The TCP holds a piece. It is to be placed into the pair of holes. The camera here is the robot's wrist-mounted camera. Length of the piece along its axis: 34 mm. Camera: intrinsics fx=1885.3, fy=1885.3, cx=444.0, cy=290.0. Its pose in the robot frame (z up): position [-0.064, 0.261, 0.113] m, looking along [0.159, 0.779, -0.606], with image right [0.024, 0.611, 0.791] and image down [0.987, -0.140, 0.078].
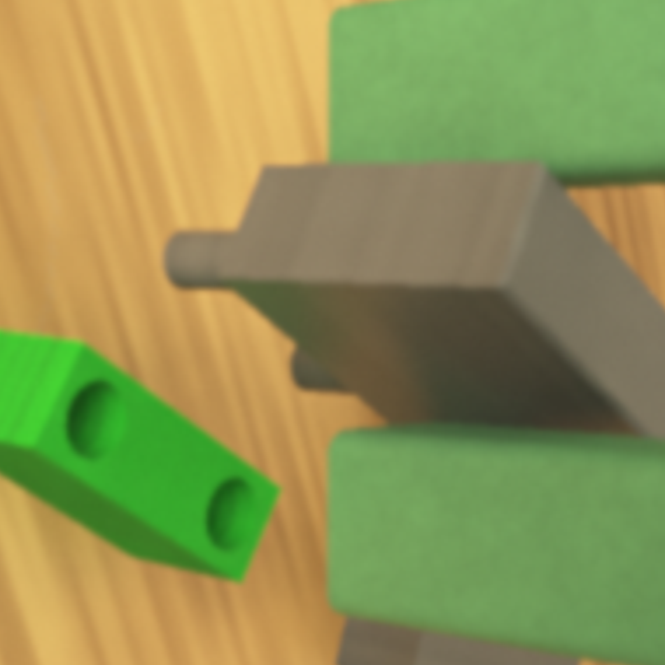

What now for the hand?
Swing the piece's rear end 3.1° toward the bottom of the picture, pivoting on its tip. Move the piece 12.5 mm toward the bottom of the picture and 5.1 mm nearer to the camera. Then guide it straight in.
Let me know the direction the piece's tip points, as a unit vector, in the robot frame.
[0.05, -0.04, -1.00]
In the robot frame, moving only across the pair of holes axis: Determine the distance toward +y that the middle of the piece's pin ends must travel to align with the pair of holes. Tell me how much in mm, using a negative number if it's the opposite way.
-8.5
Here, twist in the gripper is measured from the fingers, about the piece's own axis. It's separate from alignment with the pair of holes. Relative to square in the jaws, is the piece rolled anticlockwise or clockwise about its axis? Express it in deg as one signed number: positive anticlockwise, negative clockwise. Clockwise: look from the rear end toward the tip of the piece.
-29.4
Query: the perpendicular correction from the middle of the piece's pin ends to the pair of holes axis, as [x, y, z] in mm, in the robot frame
[10.5, -8.5, 0.0]
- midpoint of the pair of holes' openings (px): [166, 469]
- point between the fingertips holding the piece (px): [390, 309]
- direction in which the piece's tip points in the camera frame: [-0.81, -0.03, 0.58]
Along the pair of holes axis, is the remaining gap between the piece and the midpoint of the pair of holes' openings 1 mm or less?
yes
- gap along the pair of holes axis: 0.3 mm
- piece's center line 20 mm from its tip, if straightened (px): [448, 337]
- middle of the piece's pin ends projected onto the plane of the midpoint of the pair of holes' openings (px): [240, 313]
